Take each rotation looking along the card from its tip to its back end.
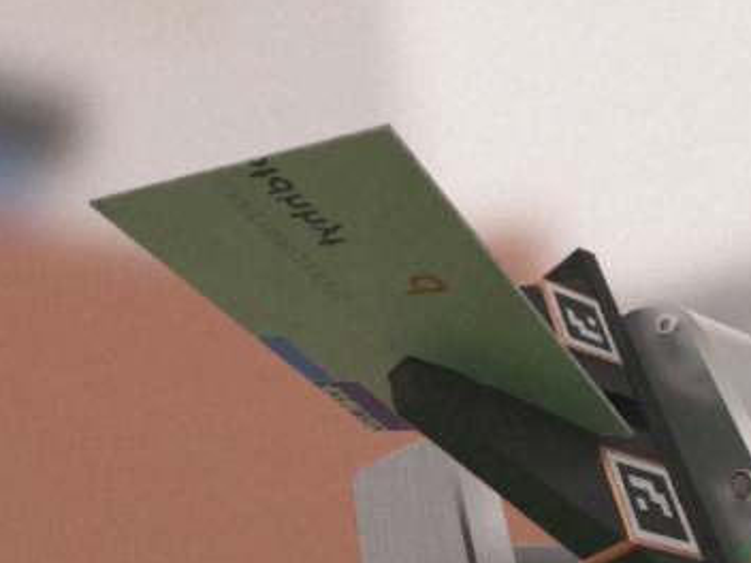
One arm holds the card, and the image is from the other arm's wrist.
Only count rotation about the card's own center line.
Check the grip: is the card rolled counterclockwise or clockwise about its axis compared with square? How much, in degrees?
21.3 degrees clockwise

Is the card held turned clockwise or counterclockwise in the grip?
clockwise
